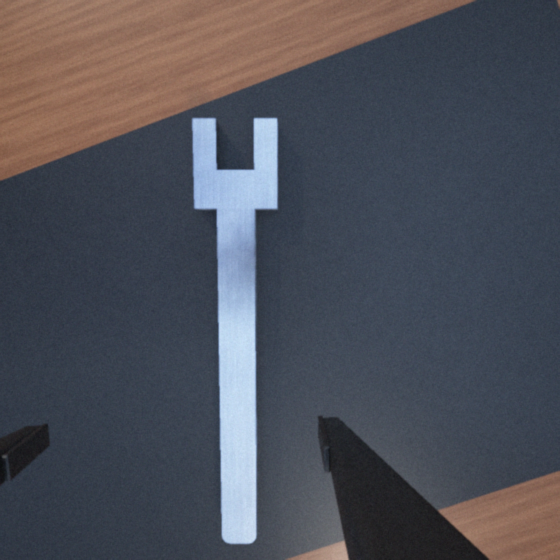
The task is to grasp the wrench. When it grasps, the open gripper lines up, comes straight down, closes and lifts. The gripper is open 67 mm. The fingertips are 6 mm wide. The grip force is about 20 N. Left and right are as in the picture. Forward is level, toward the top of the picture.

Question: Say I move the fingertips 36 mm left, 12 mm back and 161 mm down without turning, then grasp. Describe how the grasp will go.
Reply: A finger hits the wrench on the way in.

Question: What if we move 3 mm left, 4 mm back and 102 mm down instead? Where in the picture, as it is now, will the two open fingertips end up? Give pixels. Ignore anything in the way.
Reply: (162, 341) and (293, 337)

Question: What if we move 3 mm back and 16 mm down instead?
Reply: (83, 415) and (312, 408)

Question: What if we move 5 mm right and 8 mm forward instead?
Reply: (66, 403) and (337, 395)
